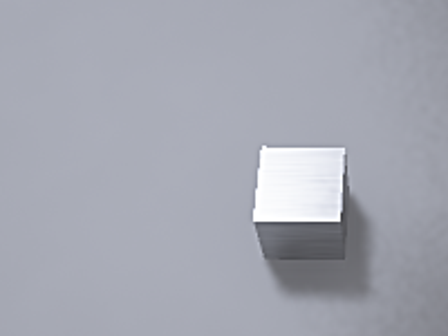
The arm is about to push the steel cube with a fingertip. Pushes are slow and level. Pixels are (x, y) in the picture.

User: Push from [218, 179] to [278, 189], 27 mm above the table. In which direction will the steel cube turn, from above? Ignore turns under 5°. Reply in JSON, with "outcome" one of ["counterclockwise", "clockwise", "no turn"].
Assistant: {"outcome": "no turn"}
